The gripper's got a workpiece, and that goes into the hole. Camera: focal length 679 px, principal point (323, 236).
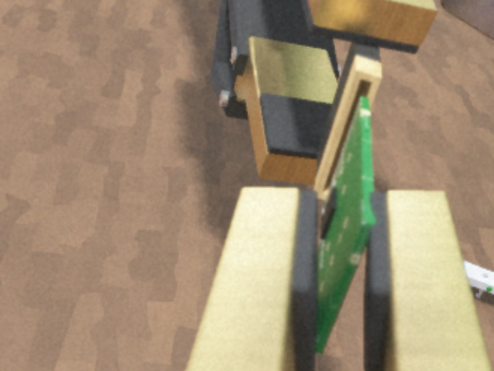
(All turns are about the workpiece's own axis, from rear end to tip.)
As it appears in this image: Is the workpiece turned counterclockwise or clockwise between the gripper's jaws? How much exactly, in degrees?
clockwise, 16 deg
